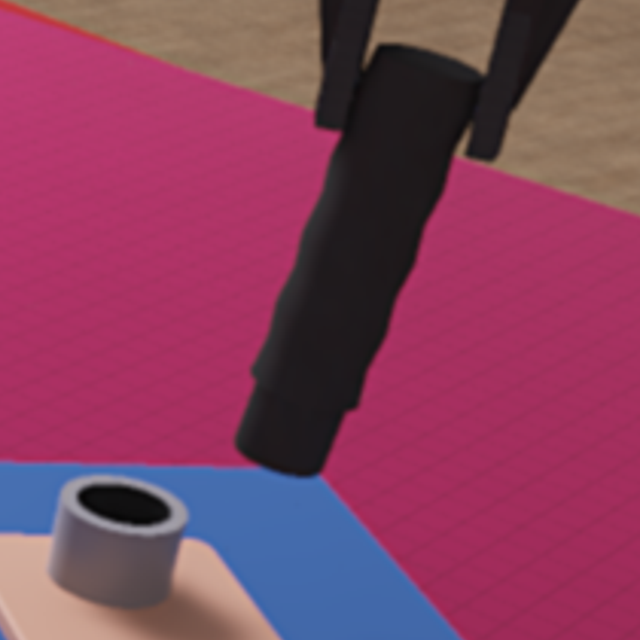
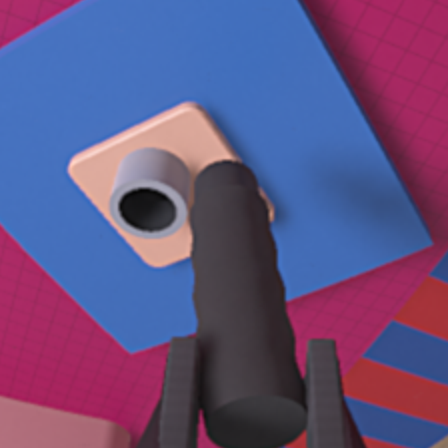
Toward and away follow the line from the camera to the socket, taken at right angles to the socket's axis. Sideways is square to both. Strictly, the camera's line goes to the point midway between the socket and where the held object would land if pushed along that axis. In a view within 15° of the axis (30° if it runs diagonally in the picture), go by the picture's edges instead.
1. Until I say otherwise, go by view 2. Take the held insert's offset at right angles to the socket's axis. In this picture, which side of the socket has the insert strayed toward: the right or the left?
It has strayed toward the right.
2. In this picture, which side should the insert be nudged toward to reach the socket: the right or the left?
It should be nudged toward the left.
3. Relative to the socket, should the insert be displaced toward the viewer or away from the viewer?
Away from the viewer
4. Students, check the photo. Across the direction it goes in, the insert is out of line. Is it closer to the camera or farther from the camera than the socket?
Closer
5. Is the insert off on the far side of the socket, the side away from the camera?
No
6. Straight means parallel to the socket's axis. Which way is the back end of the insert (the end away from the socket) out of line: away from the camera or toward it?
Toward it
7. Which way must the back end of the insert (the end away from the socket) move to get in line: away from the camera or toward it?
Away from the camera
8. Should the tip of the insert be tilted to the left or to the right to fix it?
The tip should be tilted to the right.
